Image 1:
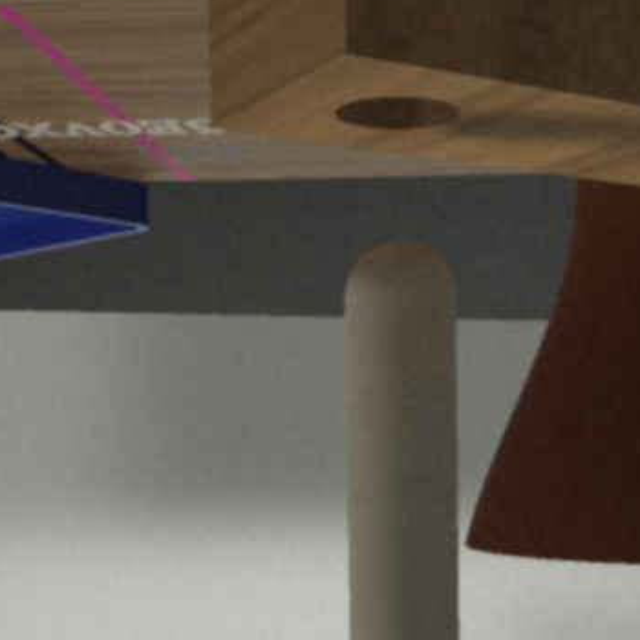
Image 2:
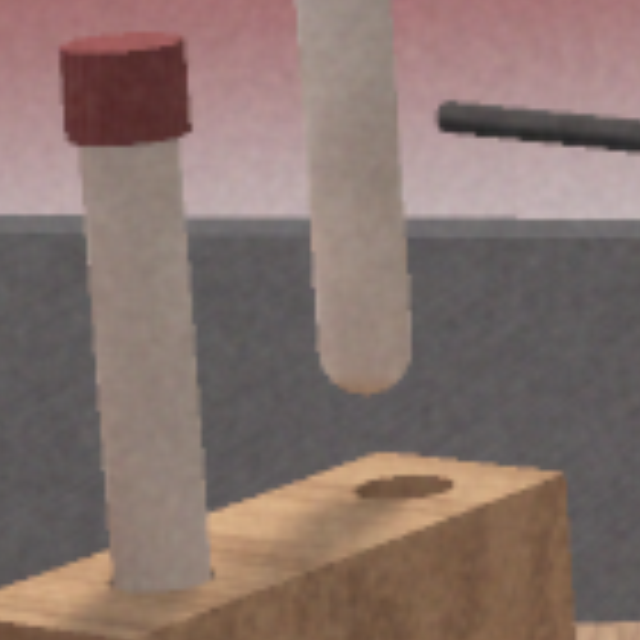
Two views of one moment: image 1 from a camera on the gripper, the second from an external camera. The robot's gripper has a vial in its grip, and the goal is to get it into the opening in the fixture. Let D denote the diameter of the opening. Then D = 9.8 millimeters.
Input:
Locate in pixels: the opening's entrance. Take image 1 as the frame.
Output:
(397, 113)
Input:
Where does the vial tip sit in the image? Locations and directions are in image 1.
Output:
(399, 243)
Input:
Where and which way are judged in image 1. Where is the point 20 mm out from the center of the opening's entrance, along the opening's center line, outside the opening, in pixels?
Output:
(399, 373)
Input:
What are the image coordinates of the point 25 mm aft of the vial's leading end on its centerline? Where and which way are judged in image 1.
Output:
(403, 555)
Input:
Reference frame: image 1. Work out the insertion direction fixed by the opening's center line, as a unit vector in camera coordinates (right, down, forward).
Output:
[-0.01, -1.00, -0.05]
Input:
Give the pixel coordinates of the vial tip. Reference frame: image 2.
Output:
(368, 392)
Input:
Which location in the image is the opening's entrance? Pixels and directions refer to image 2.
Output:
(404, 487)
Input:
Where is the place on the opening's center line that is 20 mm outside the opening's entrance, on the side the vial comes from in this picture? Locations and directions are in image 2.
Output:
(390, 282)
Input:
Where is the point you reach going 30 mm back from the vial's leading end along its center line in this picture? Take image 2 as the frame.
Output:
(348, 81)
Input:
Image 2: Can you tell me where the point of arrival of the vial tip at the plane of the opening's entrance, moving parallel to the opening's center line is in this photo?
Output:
(374, 488)
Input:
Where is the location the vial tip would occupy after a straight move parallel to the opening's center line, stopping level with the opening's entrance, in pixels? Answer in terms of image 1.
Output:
(399, 123)
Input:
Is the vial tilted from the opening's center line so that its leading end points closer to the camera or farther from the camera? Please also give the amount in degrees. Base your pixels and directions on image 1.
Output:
0°
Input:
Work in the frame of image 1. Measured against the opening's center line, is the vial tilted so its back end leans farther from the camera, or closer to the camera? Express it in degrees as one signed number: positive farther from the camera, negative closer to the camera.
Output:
0
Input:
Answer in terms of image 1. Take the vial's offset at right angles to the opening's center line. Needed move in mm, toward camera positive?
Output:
2.8 mm
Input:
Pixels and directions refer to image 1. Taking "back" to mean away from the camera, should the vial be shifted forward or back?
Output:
forward
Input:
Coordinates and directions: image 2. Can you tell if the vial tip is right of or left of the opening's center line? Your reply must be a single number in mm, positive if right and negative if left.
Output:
-2.8
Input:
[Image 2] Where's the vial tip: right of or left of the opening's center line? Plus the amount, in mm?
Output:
left, 2.8 mm
